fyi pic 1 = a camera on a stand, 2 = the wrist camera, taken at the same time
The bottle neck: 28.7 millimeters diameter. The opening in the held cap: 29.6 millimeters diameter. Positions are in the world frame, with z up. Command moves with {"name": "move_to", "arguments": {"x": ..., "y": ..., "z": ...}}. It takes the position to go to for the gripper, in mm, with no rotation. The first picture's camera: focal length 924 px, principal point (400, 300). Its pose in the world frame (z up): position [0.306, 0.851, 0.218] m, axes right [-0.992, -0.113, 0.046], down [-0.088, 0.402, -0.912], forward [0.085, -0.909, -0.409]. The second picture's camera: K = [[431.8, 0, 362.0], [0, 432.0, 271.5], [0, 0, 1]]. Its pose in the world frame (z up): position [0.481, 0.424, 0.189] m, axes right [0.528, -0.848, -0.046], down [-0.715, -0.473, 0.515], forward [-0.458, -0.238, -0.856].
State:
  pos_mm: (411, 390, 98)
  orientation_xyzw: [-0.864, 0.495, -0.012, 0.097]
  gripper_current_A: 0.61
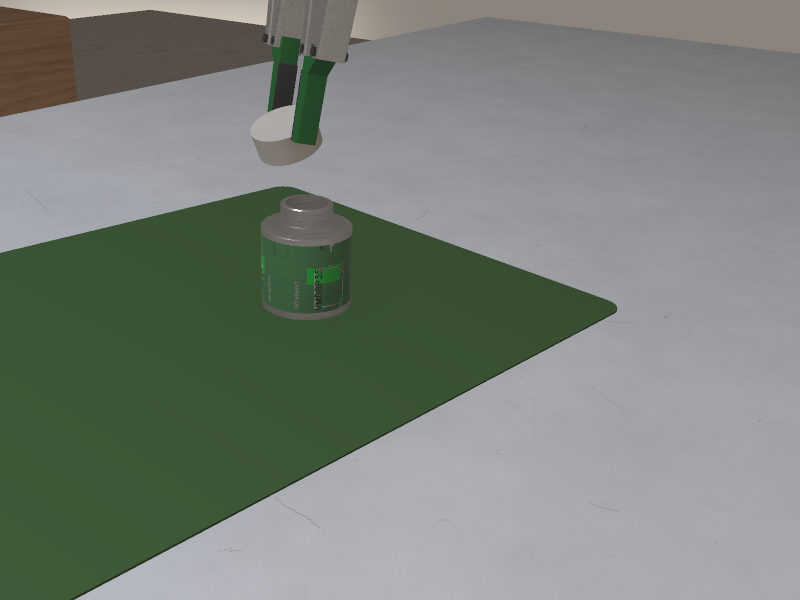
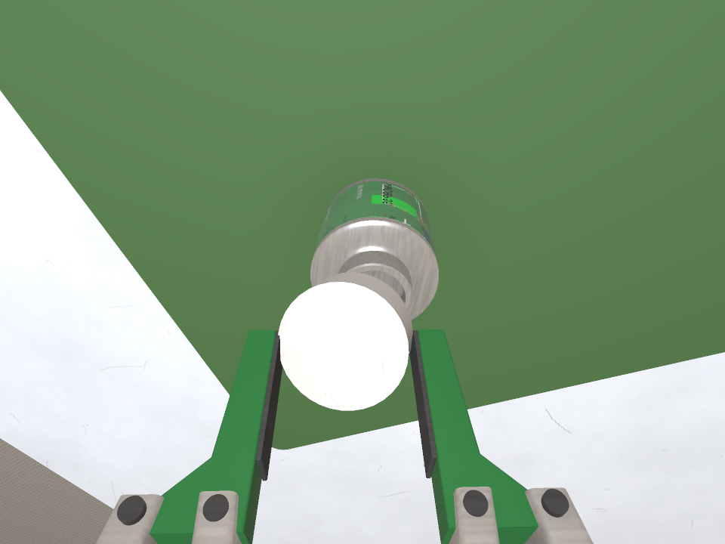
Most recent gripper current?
0.61 A
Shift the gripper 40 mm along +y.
{"name": "move_to", "arguments": {"x": 411, "y": 430, "z": 98}}
